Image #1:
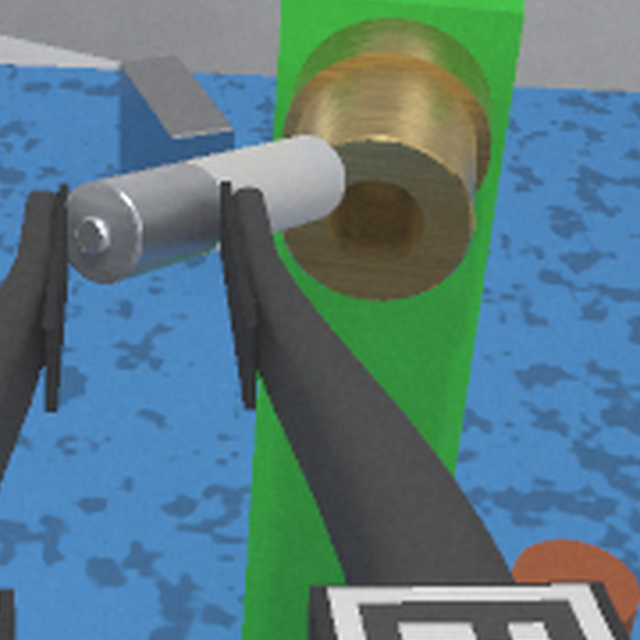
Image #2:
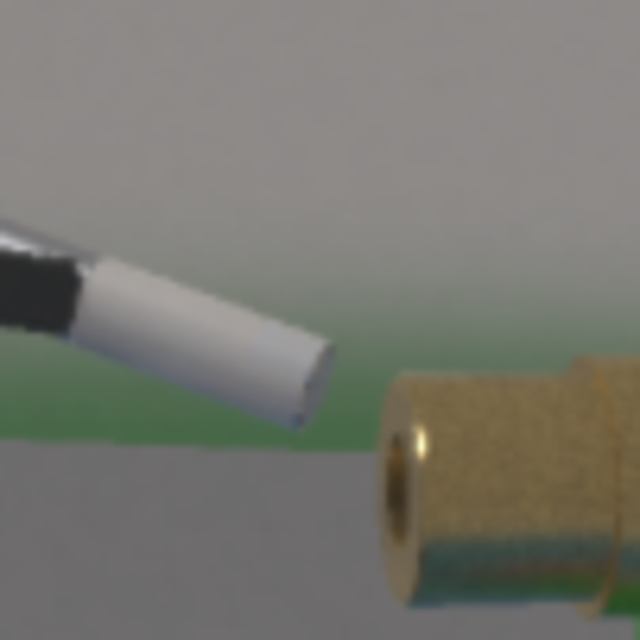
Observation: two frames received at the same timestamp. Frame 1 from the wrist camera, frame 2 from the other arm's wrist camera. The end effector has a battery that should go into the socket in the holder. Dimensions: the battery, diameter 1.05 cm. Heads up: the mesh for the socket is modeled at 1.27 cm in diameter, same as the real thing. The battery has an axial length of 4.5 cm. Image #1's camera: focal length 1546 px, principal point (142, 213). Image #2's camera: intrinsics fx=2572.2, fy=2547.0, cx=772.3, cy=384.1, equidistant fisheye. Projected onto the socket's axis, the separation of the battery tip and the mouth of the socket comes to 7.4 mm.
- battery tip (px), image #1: (308, 177)
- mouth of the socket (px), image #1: (375, 222)
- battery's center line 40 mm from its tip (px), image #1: (120, 227)
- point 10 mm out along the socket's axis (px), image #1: (369, 263)
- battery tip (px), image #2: (317, 387)
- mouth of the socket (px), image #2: (398, 491)
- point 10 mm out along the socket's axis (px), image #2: (305, 494)
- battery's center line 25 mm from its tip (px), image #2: (112, 309)
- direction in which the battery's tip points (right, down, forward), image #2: [0.94, 0.35, -0.04]
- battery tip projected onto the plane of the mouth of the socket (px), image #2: (384, 386)
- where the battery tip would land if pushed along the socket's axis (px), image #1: (314, 148)
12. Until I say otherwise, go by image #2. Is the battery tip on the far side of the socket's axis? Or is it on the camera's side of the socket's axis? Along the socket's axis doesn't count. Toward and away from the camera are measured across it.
far side
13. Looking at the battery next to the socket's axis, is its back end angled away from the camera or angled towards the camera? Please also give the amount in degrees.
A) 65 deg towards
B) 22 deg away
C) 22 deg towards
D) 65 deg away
B
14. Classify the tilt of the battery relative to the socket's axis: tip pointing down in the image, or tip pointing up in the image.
down
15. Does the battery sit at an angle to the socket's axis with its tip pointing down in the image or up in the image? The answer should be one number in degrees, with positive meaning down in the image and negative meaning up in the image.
+22
